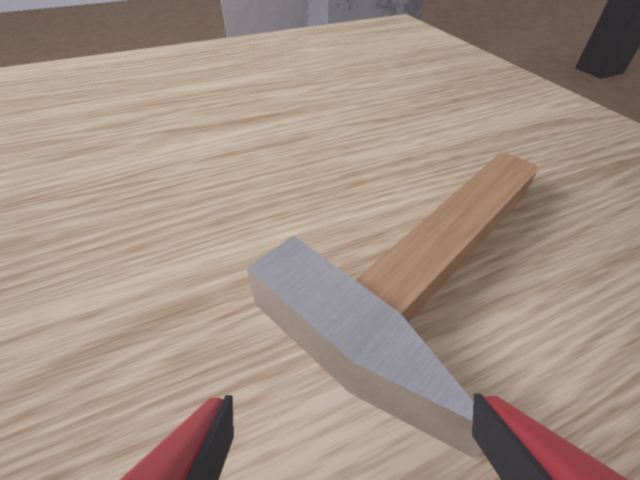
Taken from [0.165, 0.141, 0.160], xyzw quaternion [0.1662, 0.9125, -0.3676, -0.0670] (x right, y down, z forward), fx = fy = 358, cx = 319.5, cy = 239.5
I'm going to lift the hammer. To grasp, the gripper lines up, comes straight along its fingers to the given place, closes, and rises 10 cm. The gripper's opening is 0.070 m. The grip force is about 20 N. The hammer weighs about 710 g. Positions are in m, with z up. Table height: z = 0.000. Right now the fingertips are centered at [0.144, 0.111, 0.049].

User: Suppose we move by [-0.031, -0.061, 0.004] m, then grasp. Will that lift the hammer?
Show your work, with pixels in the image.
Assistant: Open fingertips: [277, 238] and [445, 237]
Their height above the table: 0.053 m
Way in: clear.
Between the pads: nothing. They close 0.023 m to the side of it.
Answer: No.
